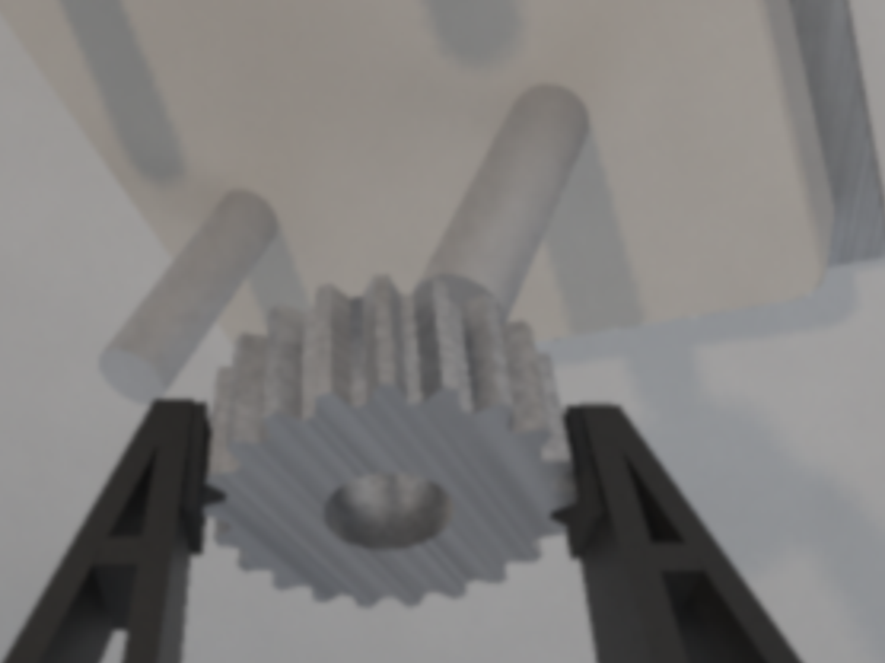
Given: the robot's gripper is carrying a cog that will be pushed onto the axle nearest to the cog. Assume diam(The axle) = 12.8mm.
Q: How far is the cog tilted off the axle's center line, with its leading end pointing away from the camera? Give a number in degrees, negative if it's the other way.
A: 6
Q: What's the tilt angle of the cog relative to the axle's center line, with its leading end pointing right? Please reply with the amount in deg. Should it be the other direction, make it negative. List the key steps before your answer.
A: Leading end at [382, 408]
10 mm back along its center line: [386, 473]
If it were straight, that would be at [352, 469]
The difference has a component of 32.5 px right
At about 8.79 px/mm, that's 32.5 / 8.79 = 3.7 mm
Its tail end leans asin(3.7 / 10) = 22° that way, so its leading end points left
Answer: -22
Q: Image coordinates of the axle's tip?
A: [456, 314]
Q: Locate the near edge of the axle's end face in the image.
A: [473, 280]
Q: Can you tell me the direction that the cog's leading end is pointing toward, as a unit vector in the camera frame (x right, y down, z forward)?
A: [0.01, -0.79, 0.61]
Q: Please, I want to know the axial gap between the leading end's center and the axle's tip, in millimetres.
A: 19.2
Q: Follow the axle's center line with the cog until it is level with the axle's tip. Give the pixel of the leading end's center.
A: [433, 307]
